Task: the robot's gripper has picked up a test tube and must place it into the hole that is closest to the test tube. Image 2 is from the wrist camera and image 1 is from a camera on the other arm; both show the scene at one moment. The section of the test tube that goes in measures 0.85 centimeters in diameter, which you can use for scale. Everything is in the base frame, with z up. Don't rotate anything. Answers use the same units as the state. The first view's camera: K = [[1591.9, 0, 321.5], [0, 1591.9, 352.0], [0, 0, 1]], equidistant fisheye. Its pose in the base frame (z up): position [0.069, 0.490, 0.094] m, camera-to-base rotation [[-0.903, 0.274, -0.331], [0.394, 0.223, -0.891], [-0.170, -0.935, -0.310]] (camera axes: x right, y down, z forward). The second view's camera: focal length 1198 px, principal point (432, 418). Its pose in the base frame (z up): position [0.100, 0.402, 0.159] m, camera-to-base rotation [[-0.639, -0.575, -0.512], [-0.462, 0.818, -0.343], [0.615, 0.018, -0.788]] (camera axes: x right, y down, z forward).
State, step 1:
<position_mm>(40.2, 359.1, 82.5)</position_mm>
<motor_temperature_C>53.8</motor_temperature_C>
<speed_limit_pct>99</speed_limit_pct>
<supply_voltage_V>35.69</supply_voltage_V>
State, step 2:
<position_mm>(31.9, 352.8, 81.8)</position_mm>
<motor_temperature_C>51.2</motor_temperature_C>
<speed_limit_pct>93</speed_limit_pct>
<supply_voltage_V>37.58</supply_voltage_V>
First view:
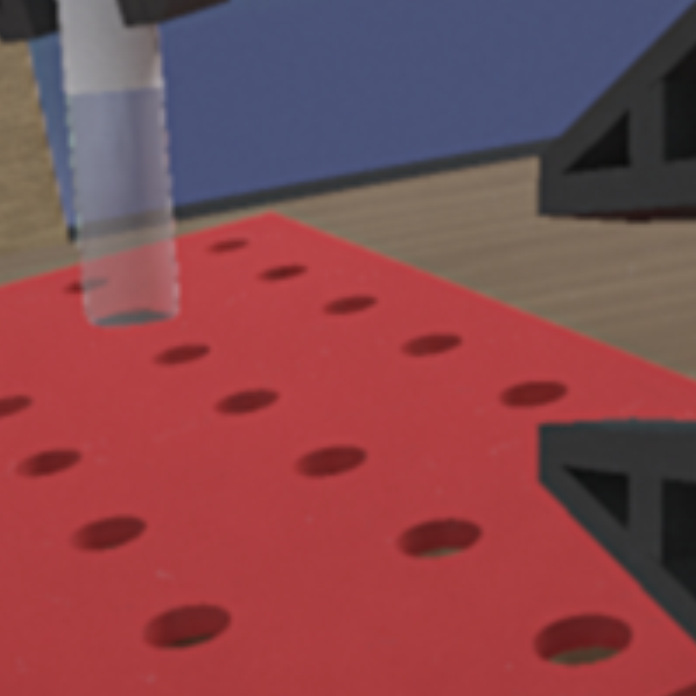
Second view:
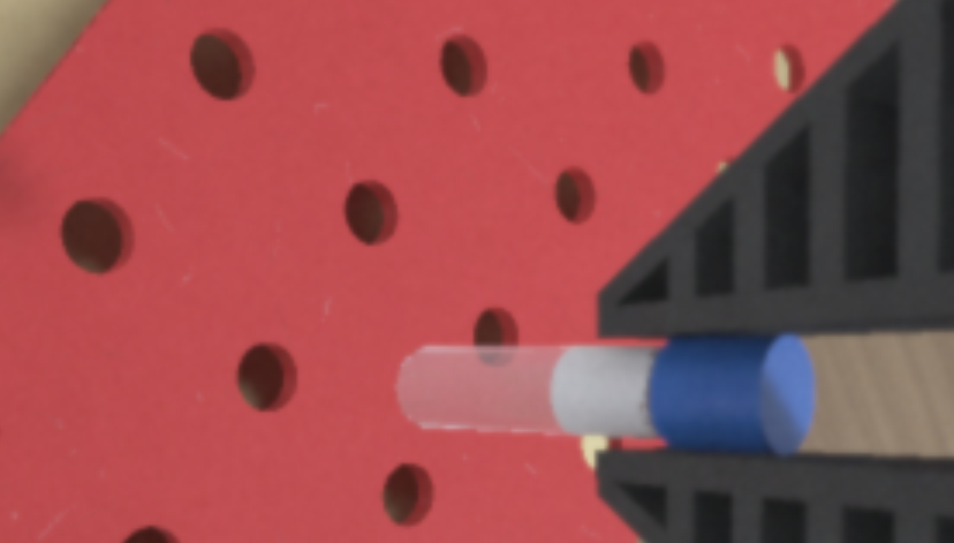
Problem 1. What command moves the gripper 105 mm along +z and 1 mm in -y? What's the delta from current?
(0.0, -1.0, 105.0)
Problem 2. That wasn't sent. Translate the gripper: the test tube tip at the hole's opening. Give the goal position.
(33.3, 352.1, 50.4)
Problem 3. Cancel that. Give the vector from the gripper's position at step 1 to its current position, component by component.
(-8.3, -6.3, -0.7)
